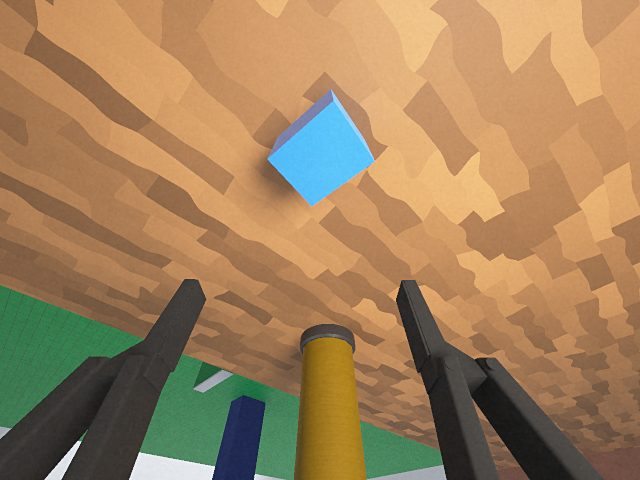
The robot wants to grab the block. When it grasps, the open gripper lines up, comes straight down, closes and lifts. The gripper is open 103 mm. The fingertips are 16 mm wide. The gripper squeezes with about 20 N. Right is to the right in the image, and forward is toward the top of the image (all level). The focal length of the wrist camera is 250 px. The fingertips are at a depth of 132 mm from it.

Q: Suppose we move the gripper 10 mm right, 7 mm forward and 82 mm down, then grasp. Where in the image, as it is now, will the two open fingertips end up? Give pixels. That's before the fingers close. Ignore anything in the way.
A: [252, 201] and [386, 202]

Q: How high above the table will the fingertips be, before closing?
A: 59 mm

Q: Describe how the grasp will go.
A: The fingers miss it, and close on air.

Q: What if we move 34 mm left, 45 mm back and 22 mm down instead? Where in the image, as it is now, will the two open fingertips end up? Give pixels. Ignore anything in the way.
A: [184, 308] and [330, 309]

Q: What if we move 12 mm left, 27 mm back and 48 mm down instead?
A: [221, 264] and [359, 264]
